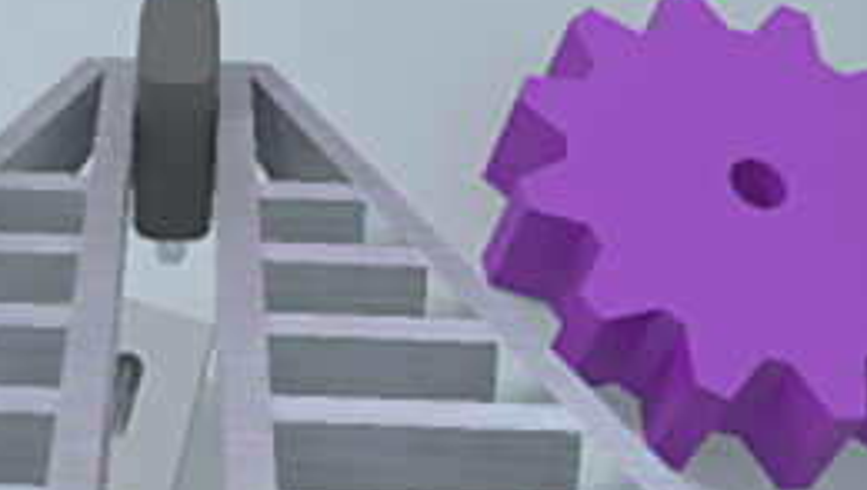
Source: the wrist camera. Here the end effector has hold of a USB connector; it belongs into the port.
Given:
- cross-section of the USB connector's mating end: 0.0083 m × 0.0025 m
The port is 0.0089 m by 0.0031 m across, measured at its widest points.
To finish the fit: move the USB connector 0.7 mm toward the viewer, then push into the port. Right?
Not yet. Swing the USB connector's upper end 7° to the right and 2° away from the viewer, pivoting on its tip. Roll it 12° clockwise, as seen from its upper end. Then make that move, and slide it straight in.
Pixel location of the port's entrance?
[119, 394]
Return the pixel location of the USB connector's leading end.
[171, 221]
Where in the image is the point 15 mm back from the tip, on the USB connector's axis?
[176, 114]
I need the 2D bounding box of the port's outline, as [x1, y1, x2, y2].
[94, 351, 144, 439]
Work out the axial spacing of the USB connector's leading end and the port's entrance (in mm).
27.5 mm
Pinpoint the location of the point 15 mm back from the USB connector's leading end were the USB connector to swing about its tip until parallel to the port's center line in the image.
[202, 114]
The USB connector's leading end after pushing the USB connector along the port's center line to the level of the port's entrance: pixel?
[124, 388]
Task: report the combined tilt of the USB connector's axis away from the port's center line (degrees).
8°
